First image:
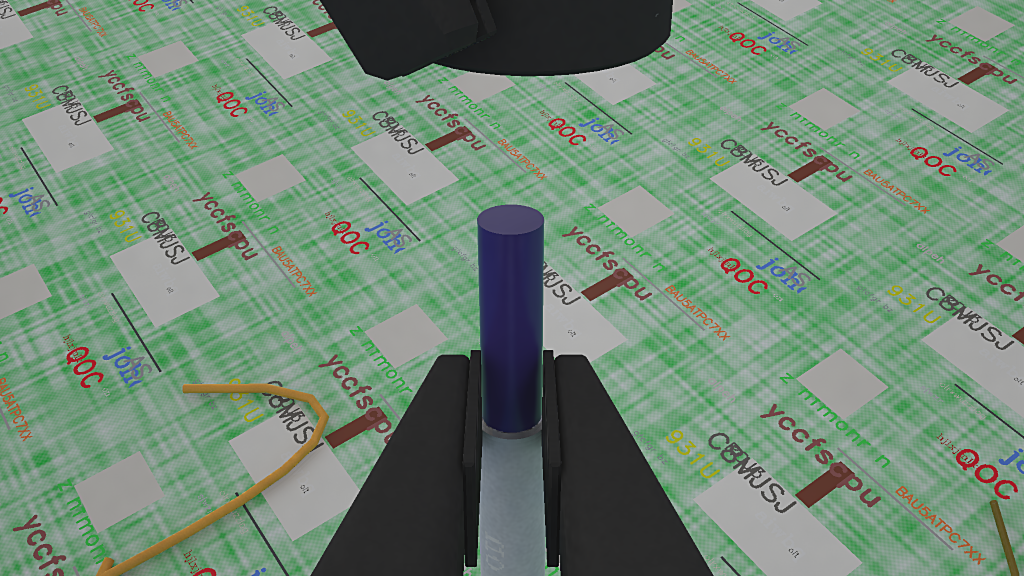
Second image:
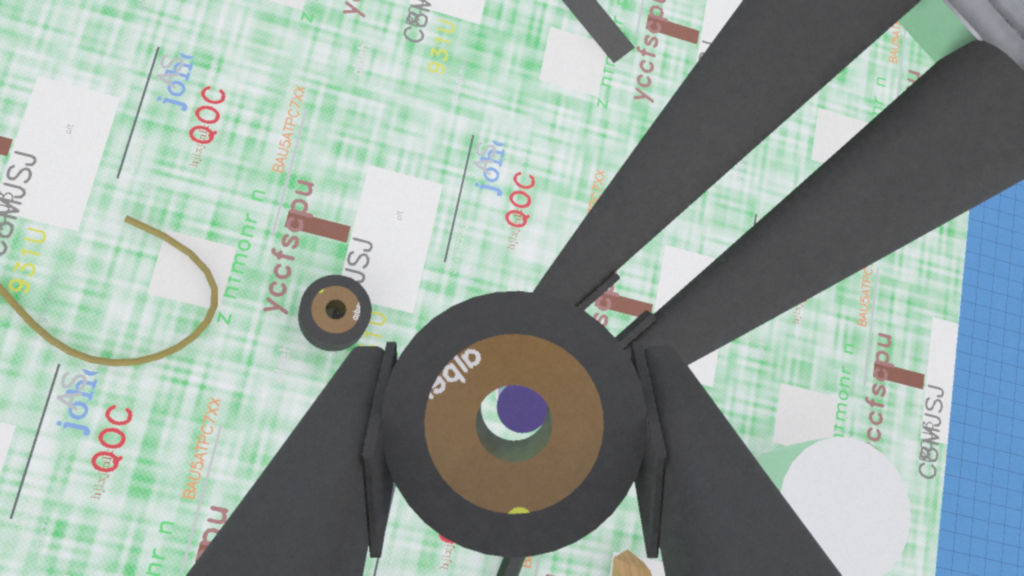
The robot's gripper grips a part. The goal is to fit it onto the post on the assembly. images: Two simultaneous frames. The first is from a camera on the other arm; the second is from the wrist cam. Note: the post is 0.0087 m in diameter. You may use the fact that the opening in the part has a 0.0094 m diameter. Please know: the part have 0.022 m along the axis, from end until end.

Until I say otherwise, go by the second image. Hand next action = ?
Move the part 1 mm to the right and 2 mm toward the bottom of the picture. Then push it straight on.
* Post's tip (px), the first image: (510, 219)
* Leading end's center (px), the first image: (531, 33)
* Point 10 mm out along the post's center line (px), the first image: (510, 147)
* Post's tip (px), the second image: (522, 407)
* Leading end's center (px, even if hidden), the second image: (514, 407)
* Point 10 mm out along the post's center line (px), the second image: (523, 412)
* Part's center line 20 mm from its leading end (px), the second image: (514, 422)
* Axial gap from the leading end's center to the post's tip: 24 mm
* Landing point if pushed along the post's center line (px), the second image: (514, 394)
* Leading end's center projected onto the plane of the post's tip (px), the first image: (530, 220)
